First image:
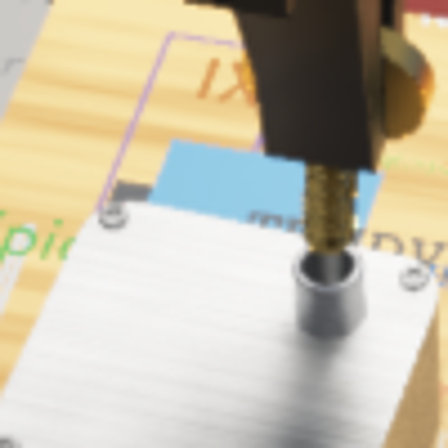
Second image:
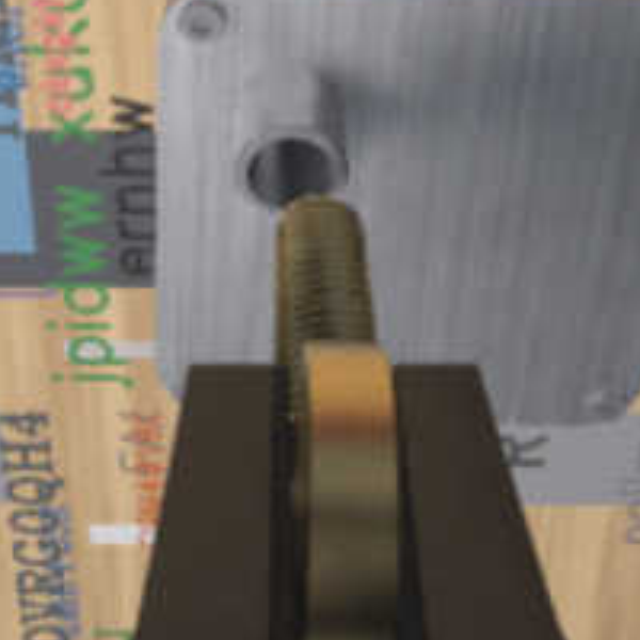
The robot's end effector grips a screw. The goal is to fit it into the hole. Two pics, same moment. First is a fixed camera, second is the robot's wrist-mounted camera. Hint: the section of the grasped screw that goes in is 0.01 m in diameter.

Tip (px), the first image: [327, 235]
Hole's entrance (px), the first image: [327, 264]
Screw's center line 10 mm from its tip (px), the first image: [330, 199]
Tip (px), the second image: [319, 232]
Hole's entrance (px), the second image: [290, 175]
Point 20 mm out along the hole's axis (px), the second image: [292, 294]
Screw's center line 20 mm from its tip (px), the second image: [326, 358]
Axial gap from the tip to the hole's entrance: 1.19 cm
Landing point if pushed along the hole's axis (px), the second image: [316, 166]
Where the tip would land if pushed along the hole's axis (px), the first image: [330, 277]
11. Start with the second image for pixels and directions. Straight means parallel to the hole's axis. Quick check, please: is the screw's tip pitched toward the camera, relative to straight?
No
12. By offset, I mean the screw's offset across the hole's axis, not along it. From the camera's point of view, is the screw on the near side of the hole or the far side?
The near side.
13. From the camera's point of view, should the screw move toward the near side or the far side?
Toward the far side.
